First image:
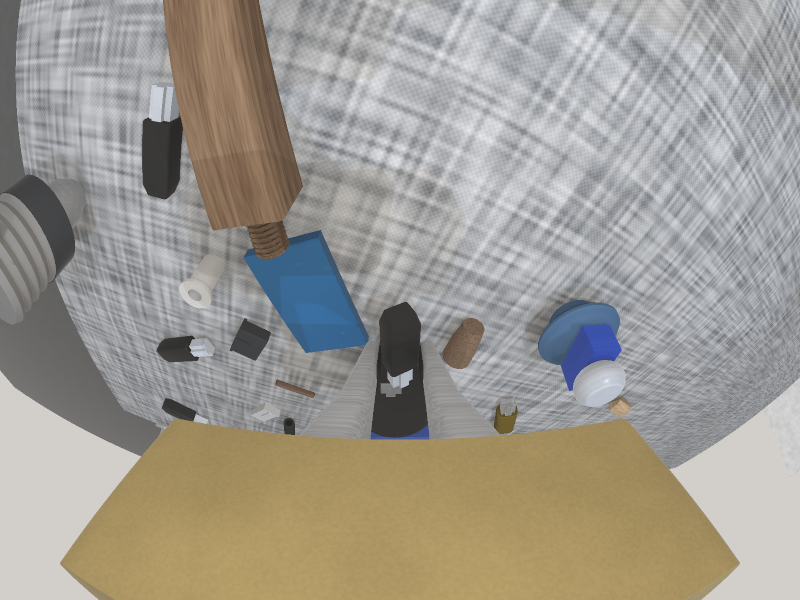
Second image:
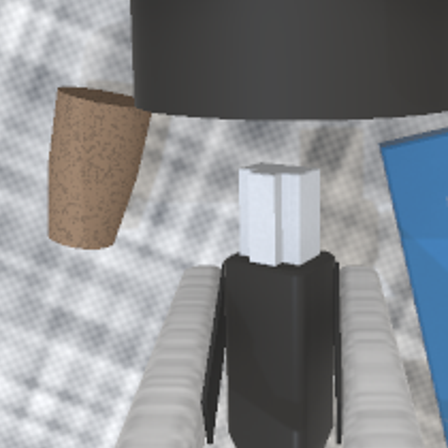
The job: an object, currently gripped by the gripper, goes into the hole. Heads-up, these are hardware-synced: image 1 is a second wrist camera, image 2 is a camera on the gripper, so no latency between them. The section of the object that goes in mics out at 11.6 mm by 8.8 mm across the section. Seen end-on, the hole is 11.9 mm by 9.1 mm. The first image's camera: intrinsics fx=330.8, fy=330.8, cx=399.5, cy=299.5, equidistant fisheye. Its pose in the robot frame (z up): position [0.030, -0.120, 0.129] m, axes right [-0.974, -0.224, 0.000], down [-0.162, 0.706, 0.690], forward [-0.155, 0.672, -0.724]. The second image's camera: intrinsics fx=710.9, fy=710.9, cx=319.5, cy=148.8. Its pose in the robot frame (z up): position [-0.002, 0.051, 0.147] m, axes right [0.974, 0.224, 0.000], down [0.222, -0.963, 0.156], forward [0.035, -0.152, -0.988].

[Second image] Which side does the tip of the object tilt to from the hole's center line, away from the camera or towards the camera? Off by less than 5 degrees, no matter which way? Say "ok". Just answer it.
ok
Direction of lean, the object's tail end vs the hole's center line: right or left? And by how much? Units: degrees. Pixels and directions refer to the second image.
0 degrees
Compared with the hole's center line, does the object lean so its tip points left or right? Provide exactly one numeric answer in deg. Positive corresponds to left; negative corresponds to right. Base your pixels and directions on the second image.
0
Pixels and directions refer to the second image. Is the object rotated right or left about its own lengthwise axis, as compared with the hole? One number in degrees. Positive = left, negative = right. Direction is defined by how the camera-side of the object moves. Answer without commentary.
+29
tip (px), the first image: [399, 379]
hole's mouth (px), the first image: [390, 388]
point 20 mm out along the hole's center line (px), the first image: [390, 368]
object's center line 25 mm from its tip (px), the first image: [399, 351]
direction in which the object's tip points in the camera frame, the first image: [0.00, 0.73, 0.69]
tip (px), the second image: [279, 168]
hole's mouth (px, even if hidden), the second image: [310, 103]
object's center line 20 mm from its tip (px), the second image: [280, 283]
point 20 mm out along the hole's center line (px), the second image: [310, 222]
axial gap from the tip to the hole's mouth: 10.6 mm
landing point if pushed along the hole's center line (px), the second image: [278, 104]
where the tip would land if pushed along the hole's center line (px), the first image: [399, 389]
